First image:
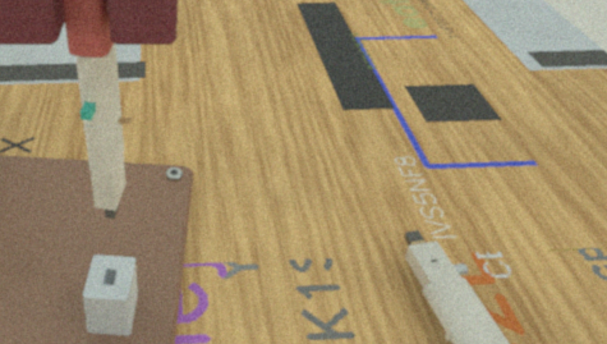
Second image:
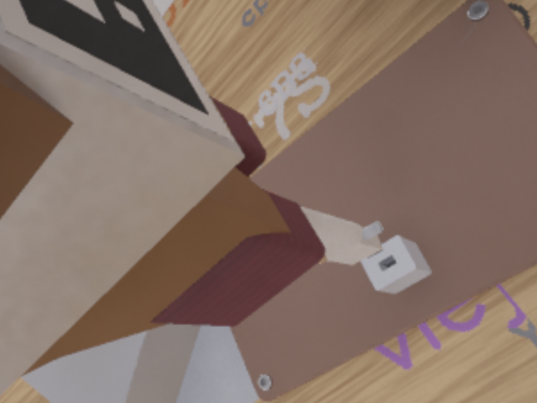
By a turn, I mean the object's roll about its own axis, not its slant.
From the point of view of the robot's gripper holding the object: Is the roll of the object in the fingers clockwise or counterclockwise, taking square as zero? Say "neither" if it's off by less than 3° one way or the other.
clockwise
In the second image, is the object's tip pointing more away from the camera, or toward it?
away
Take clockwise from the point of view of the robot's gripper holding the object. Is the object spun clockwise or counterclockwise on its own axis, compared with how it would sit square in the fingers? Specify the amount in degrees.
clockwise, 10°
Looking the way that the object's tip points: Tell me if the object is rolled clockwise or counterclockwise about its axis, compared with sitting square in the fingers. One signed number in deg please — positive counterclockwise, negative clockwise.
-10
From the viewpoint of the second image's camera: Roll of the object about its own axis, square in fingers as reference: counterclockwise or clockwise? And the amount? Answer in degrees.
clockwise, 10°
